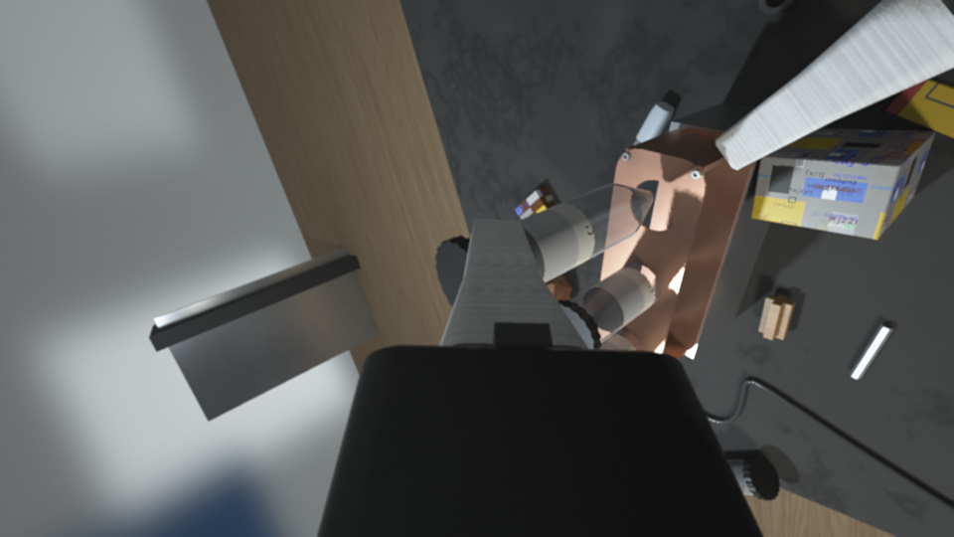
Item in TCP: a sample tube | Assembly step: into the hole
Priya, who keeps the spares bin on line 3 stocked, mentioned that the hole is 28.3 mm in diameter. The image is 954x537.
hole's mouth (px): (653, 206)
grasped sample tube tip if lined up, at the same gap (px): (641, 213)
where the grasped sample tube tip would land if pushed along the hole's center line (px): (660, 190)
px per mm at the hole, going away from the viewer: 1.7
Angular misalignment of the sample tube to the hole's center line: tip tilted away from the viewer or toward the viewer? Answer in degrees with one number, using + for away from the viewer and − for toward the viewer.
-1
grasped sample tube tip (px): (647, 197)
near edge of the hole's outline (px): (676, 194)
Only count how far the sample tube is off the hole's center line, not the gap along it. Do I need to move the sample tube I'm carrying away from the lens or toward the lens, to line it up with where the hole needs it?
I need to move it away from the lens.
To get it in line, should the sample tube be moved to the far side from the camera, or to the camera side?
To the far side from the camera, 7.6 mm.
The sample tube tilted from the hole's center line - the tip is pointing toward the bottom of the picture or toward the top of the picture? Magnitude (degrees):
1 degree down
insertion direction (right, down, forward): [0.77, -0.38, 0.51]
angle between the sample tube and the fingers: 53 degrees
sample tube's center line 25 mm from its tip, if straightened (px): (617, 212)
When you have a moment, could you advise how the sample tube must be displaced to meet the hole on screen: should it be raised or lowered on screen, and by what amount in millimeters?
Lowered, 5.6 mm
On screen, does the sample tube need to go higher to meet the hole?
No
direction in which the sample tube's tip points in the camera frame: [0.79, -0.36, 0.49]
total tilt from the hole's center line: 2 degrees
